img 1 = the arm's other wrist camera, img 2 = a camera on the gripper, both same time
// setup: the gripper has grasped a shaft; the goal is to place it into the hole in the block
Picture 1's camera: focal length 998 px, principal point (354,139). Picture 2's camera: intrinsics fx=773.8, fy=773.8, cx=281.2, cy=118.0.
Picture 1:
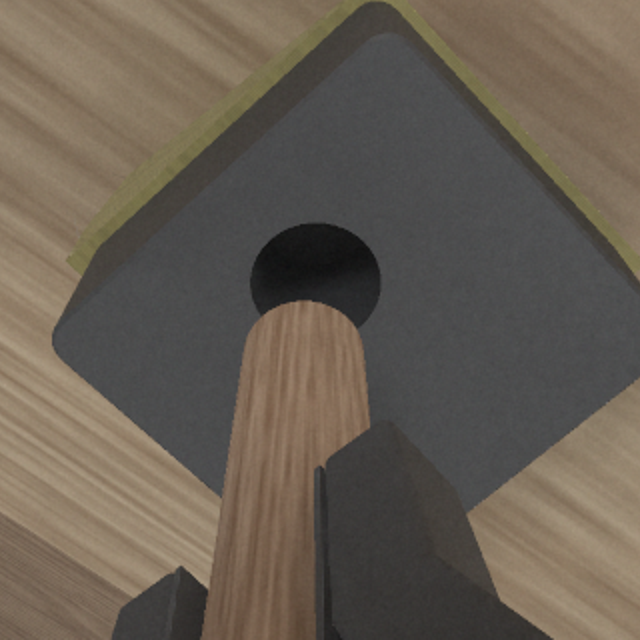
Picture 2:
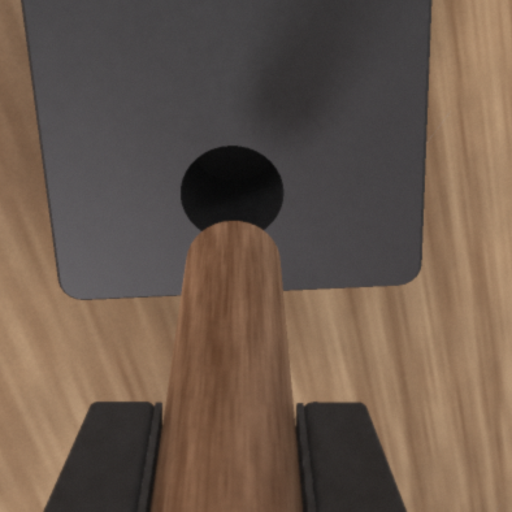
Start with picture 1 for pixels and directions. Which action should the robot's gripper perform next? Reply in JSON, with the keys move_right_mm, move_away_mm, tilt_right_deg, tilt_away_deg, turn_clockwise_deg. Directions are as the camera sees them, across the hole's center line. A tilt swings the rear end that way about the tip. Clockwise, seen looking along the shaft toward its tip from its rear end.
{"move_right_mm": 1.6, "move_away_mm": 1.0, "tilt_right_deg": 0, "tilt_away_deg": 0, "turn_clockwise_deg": 0}
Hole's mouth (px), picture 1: (315,283)
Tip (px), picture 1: (303,355)
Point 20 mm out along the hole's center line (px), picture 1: (315,344)
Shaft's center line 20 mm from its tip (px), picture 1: (301,440)
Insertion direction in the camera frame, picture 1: [-0.04, -0.29, 0.96]
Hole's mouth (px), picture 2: (232,193)
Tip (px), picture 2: (233,263)
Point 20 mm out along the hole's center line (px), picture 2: (230,240)
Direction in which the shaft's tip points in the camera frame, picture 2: [-0.05, -0.32, 0.95]
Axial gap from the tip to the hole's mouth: 25.0 mm
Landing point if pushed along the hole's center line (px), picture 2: (234,202)
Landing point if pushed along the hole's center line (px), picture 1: (305,278)
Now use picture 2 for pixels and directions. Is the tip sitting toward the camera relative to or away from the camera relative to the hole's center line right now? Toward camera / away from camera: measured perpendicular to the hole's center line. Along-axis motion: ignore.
Away
